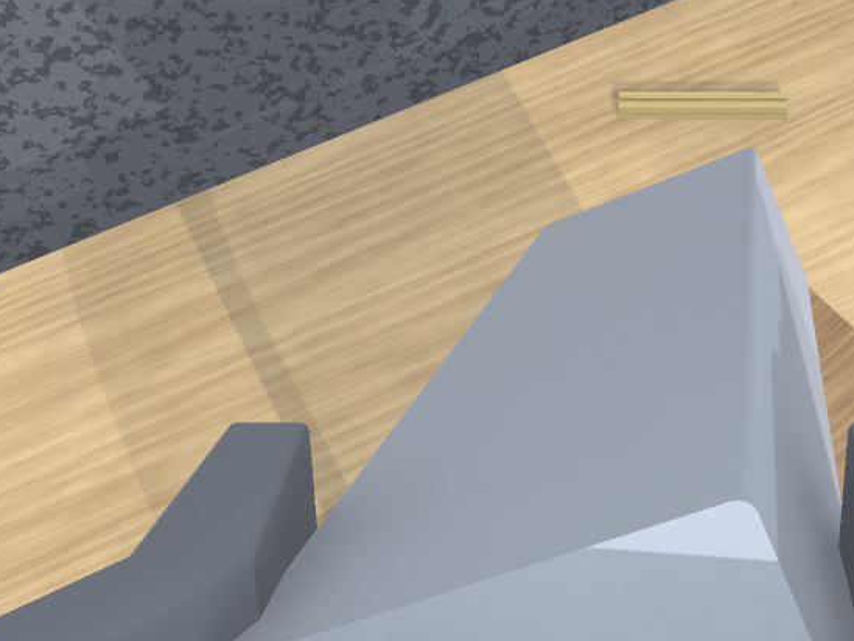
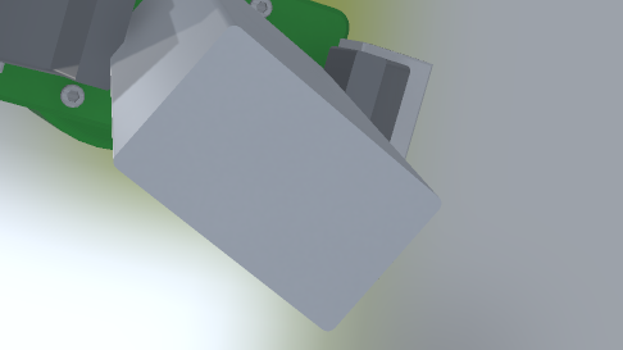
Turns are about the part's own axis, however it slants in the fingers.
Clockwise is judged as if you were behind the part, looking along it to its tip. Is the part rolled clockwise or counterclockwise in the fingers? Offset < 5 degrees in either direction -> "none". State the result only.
counterclockwise
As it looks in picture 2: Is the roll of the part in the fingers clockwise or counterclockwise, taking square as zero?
clockwise
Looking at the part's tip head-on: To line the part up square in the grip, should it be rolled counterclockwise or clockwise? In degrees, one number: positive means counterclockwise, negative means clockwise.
23
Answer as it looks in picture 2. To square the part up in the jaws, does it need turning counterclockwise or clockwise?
counterclockwise
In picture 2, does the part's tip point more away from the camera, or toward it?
toward
